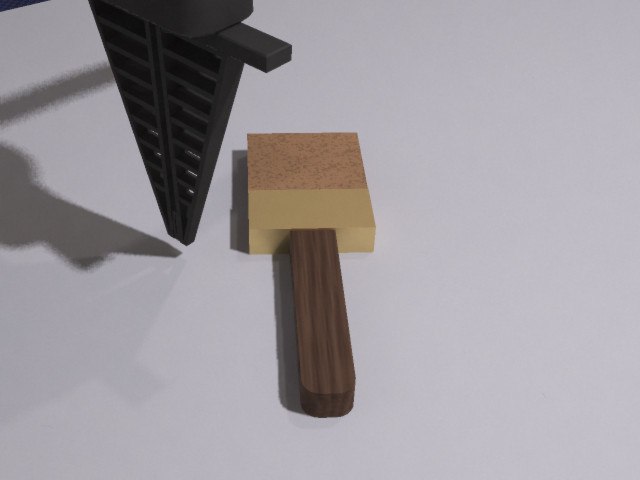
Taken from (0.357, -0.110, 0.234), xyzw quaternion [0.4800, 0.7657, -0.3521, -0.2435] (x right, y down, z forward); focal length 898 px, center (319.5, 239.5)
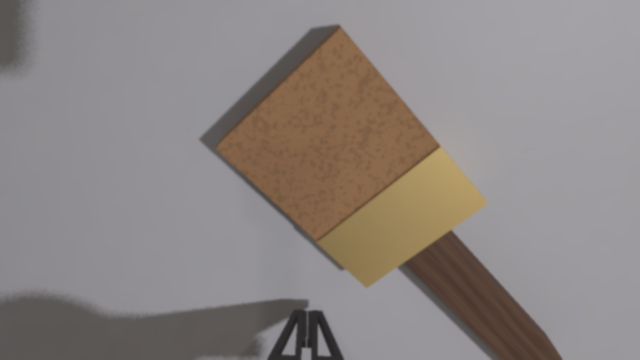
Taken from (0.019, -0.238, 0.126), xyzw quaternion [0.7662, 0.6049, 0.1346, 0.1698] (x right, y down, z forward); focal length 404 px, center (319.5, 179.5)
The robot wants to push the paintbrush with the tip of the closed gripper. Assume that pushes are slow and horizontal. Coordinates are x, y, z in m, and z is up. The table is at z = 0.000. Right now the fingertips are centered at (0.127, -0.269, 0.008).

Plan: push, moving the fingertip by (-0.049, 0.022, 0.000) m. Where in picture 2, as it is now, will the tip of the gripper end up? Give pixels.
(335, 191)

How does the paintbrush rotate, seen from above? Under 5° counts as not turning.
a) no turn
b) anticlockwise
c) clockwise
c
